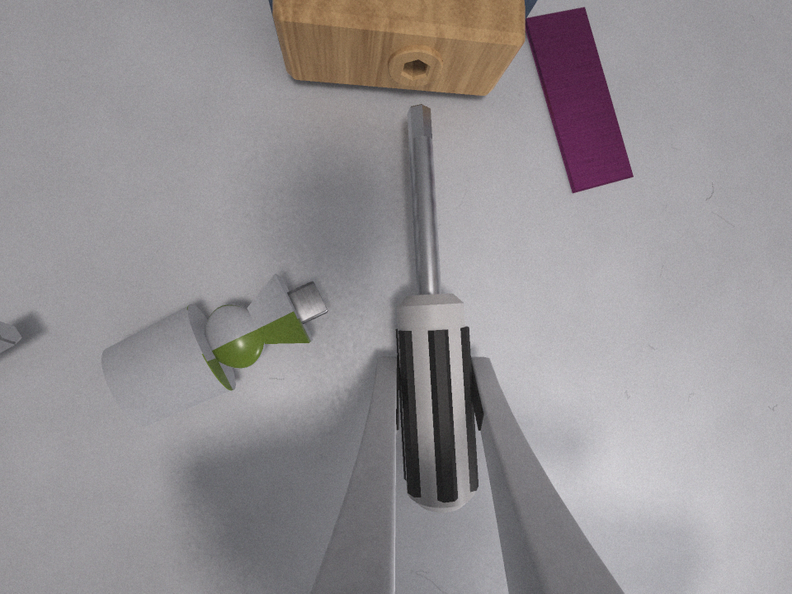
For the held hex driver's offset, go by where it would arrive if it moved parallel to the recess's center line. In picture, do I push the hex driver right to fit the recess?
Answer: No
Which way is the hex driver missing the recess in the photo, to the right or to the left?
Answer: It's missing it to the right.
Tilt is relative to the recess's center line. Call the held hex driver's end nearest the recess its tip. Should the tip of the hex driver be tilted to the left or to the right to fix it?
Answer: The tip should be tilted to the right.
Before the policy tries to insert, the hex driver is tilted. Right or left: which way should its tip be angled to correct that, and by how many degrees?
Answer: Right, 3.2 degrees
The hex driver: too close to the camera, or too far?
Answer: Too far
